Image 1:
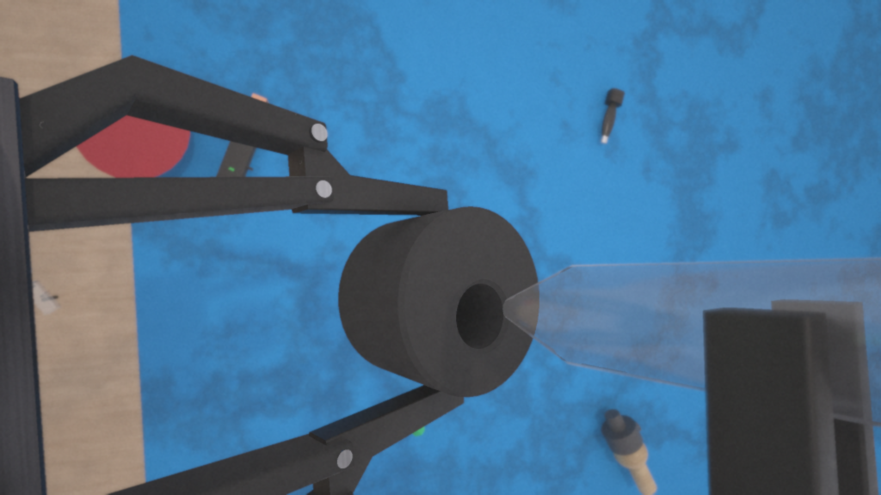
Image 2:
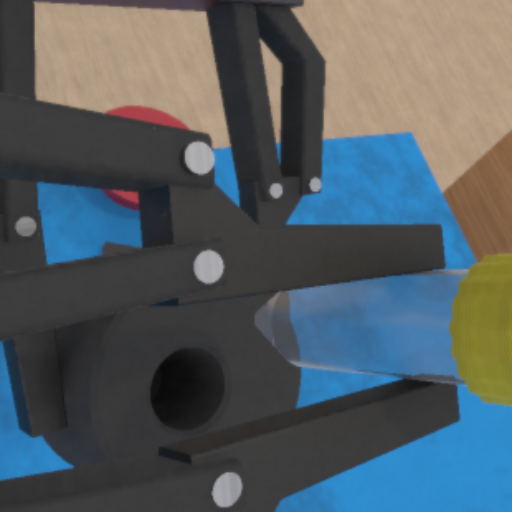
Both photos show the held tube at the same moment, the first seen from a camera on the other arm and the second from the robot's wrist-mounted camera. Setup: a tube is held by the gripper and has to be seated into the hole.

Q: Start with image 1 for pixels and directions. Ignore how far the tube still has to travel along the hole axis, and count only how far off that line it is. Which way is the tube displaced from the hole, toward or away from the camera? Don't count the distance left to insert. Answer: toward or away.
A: toward

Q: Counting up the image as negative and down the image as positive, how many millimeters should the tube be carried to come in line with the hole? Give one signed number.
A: +2.8 mm
